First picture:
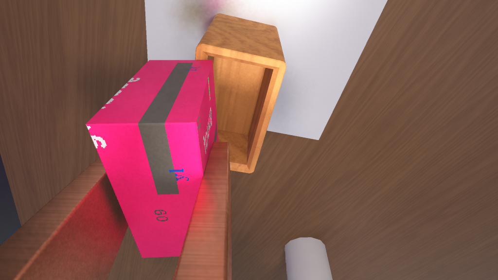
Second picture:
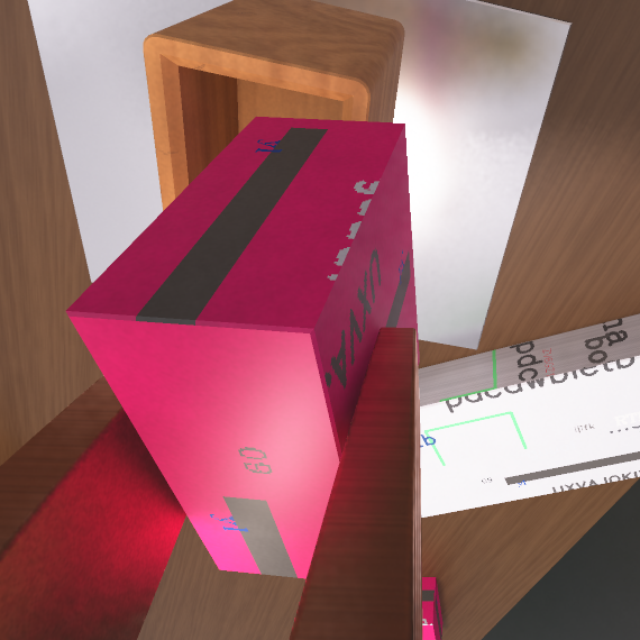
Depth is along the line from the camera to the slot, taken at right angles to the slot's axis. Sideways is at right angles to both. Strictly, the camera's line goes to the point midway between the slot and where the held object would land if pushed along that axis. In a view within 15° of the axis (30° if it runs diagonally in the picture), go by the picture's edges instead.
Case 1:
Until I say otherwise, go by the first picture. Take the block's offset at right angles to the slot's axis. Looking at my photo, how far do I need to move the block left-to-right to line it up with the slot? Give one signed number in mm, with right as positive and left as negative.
+18.9 mm
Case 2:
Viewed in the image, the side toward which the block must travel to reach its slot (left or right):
Right
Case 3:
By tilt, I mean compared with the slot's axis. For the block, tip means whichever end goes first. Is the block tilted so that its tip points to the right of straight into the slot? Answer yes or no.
no
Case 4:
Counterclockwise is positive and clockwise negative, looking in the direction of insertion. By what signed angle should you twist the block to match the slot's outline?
-11°
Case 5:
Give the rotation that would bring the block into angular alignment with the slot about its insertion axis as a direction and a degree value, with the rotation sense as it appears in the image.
clockwise 11 deg
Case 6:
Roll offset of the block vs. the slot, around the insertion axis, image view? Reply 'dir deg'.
ccw 11
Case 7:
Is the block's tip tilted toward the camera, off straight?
No.
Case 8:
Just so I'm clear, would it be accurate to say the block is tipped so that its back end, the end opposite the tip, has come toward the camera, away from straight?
Yes
